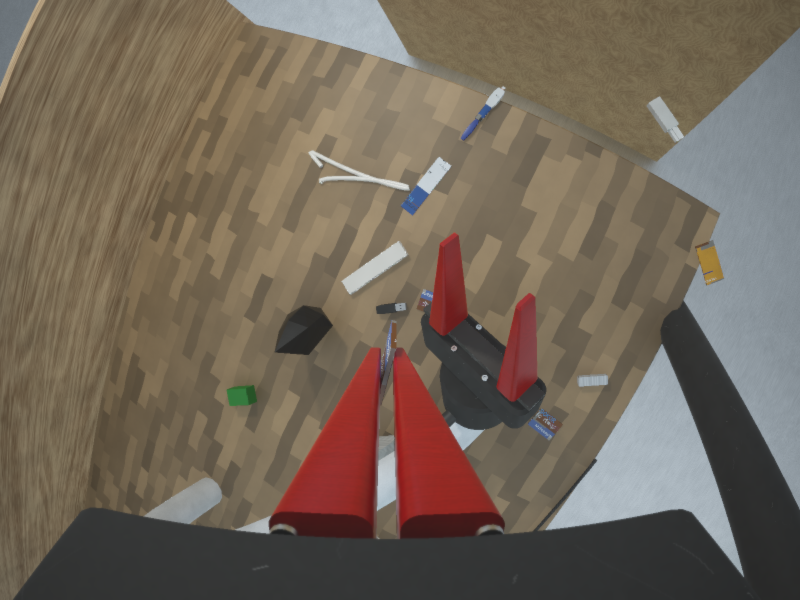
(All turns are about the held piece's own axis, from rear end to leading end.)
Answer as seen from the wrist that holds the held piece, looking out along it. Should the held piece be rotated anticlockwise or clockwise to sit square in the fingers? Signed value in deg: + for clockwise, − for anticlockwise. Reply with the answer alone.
-13
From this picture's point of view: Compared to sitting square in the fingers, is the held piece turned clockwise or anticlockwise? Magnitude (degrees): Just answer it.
13 degrees clockwise
